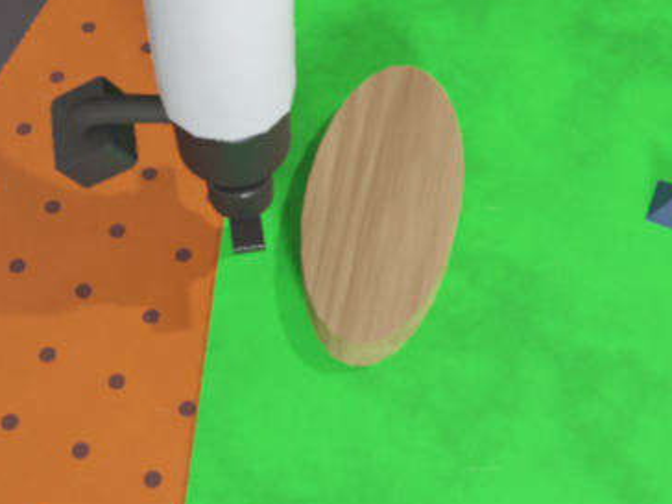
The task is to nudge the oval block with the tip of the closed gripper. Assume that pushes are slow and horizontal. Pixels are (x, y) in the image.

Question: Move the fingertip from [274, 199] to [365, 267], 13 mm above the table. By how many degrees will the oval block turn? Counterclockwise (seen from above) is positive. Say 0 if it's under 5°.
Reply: 31
